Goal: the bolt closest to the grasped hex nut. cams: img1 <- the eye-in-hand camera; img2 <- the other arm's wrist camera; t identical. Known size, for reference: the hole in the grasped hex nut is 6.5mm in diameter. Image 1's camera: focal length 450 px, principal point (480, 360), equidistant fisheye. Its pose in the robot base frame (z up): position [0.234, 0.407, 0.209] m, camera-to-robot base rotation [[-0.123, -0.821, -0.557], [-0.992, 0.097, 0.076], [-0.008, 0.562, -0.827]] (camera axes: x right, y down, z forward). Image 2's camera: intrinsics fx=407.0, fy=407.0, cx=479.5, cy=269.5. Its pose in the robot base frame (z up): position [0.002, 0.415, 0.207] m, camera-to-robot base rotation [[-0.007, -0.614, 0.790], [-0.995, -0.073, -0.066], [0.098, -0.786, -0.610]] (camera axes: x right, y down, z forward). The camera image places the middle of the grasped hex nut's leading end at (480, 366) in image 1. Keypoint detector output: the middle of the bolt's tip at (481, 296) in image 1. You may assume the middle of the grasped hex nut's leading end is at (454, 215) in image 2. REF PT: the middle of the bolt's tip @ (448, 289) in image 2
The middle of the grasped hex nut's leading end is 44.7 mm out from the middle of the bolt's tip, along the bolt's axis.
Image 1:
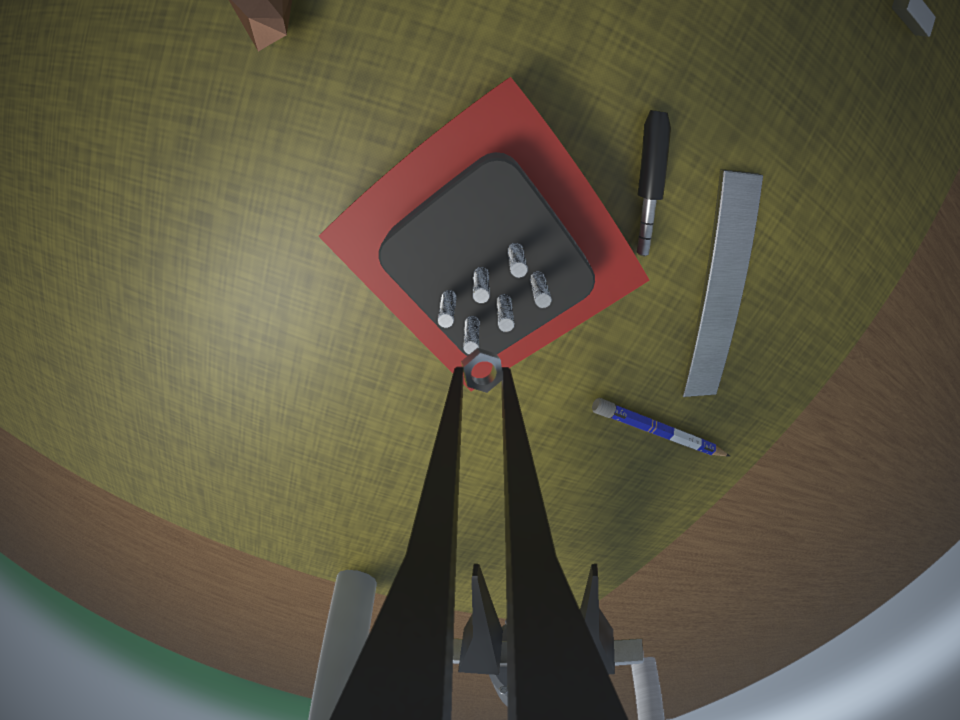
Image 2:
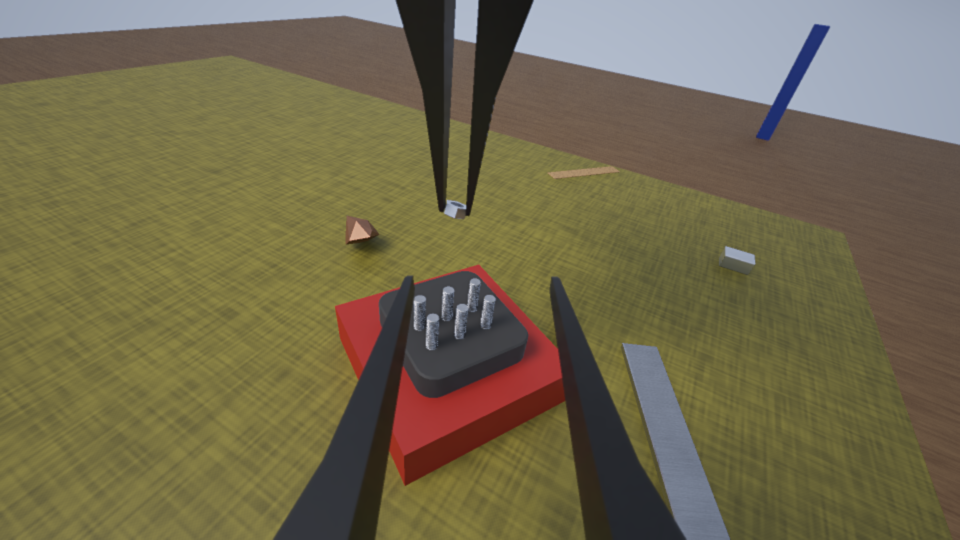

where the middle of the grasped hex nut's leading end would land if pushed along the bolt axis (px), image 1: (481, 293)
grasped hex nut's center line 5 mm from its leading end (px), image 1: (483, 373)
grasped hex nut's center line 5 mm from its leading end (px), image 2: (457, 204)
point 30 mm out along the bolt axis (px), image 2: (451, 242)
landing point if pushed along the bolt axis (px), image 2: (449, 288)
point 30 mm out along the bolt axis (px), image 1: (480, 340)

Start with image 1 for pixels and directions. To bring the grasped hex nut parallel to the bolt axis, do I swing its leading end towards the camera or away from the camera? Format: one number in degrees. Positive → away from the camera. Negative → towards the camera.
-16

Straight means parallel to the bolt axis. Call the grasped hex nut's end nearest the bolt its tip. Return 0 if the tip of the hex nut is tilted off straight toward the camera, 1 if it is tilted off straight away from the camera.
1
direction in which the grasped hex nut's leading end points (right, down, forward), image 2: [-0.30, 0.88, 0.37]

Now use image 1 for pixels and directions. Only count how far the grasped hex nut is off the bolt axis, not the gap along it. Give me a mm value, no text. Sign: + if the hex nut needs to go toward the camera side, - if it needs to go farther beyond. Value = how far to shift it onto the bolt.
-1.1

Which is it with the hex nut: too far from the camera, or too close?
Too close to the camera, 1.1 mm.
